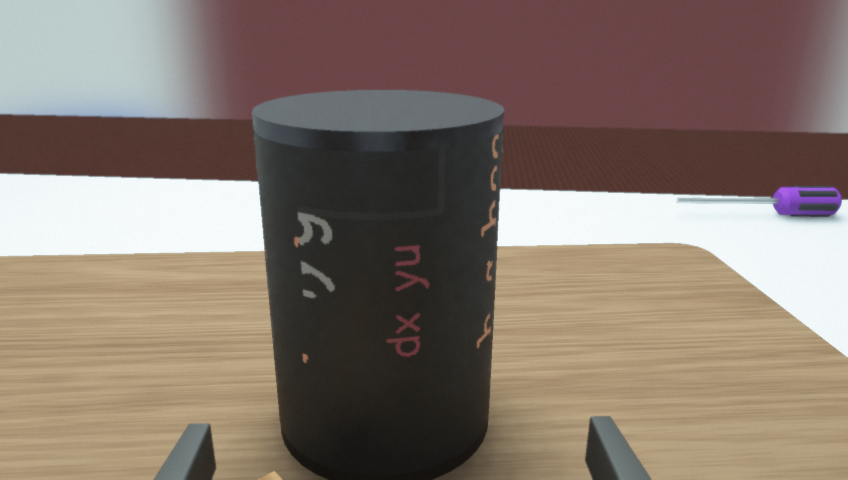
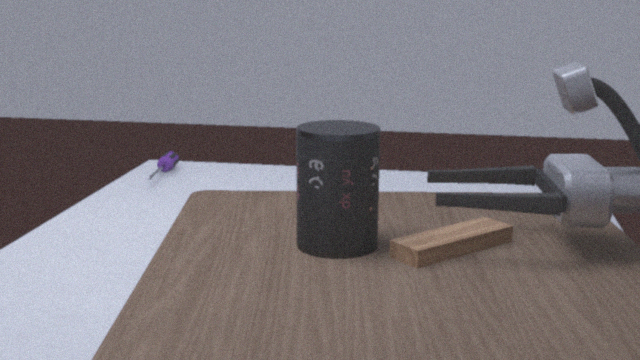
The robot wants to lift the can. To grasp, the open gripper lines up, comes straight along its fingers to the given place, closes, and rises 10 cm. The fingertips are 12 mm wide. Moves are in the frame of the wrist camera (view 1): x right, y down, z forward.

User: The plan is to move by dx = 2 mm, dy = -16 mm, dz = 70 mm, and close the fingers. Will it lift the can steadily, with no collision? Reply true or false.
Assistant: false

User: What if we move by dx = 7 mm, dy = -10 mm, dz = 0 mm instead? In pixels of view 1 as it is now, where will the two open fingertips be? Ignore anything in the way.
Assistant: (245, 397) and (618, 390)

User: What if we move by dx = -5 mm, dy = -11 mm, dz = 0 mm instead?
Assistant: (189, 393) and (563, 387)
